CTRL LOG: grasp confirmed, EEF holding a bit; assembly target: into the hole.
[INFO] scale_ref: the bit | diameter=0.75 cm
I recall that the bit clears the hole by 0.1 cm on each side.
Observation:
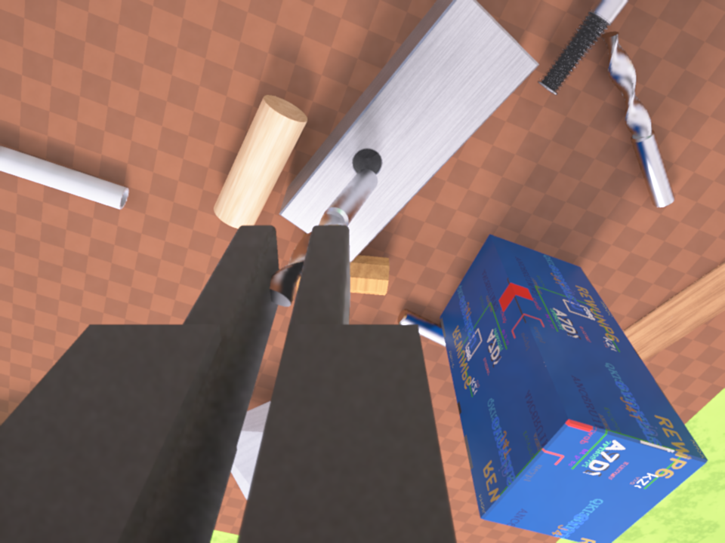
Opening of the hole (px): (367, 163)
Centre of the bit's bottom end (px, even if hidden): (367, 179)
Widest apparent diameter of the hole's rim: 29 px
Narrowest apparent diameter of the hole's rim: 28 px
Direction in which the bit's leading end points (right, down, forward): [0.30, -0.51, 0.80]
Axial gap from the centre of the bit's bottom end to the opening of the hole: 2.4 mm
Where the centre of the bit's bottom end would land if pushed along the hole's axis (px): (367, 176)
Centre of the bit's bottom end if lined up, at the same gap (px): (367, 166)
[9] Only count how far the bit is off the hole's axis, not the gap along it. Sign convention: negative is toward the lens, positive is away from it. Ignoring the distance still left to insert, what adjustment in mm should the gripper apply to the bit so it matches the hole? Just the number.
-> -4.4
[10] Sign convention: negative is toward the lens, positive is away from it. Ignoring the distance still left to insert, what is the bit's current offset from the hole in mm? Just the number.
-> 4.4
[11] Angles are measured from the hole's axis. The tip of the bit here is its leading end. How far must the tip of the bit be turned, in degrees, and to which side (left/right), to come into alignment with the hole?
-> 17 degrees, left
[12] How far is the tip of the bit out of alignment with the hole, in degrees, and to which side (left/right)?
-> 17 degrees, right
